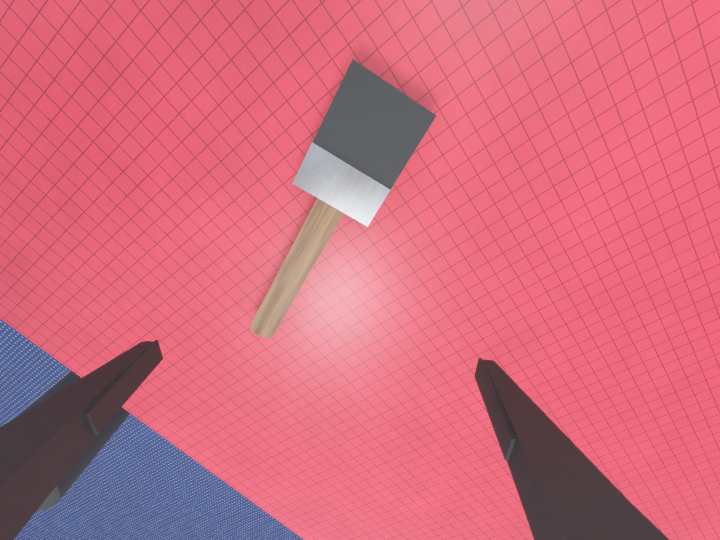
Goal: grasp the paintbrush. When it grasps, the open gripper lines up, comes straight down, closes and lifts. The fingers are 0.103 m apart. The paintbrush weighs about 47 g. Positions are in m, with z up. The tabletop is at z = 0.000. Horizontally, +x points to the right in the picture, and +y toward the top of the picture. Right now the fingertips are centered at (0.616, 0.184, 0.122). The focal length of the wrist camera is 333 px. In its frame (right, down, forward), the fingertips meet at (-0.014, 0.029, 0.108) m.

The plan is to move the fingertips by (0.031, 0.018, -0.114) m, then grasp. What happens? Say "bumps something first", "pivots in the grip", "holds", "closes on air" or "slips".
bumps something first

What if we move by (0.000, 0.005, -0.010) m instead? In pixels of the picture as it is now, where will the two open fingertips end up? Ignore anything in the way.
(173, 319) and (470, 335)

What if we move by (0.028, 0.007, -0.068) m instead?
(290, 251) and (498, 261)

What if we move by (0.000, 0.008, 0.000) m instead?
(154, 328) and (480, 346)

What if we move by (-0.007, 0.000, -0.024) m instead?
(180, 309) and (442, 322)
